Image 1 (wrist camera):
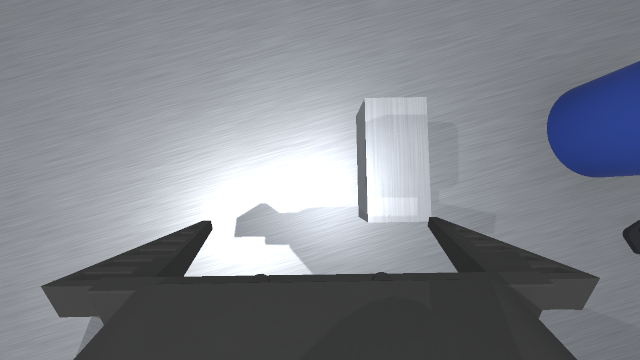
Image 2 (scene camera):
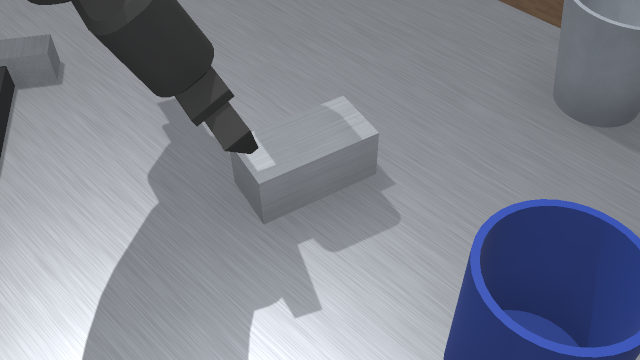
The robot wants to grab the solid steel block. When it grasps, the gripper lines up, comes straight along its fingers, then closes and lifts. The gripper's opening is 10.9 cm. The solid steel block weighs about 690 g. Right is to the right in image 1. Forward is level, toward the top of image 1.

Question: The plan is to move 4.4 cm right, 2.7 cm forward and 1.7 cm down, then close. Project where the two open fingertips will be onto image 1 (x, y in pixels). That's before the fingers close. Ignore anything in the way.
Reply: (302, 174) and (488, 171)

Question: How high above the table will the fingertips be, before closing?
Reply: 3.3 cm

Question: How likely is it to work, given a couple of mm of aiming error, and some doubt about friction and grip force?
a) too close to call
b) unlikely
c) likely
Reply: a

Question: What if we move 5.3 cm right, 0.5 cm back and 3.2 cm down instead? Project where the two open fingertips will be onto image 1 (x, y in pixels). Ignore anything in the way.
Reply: (317, 226) and (487, 223)

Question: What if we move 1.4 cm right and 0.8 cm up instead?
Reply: (234, 226) and (466, 223)

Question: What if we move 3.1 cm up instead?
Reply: (173, 236) and (466, 231)
